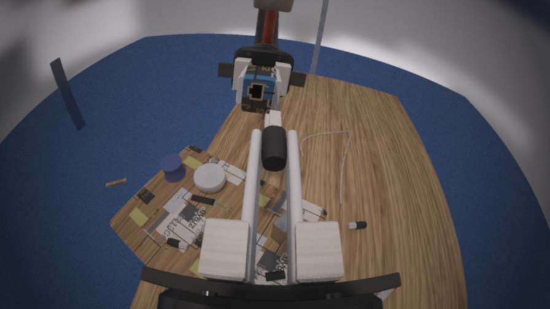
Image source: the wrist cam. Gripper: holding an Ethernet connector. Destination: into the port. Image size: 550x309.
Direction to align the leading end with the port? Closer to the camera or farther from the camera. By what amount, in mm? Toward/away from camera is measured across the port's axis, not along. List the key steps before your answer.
Leading end at (273, 117), port at (256, 91)
Gap along the axis ≈ 26.2 mm
Pushed straight in, it lands at (274, 95)
Its miss has a component of 1.6 px farther from the camera
Scale that way ≈ 1.16 px/mm
Offset = 1.6 / 1.16 = 1.4 mm
So: Closer, 1.4 mm

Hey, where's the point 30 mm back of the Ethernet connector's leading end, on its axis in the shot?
(274, 153)

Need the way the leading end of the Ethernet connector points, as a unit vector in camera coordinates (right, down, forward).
[-0.01, -0.75, 0.66]

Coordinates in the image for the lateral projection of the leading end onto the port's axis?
(253, 113)
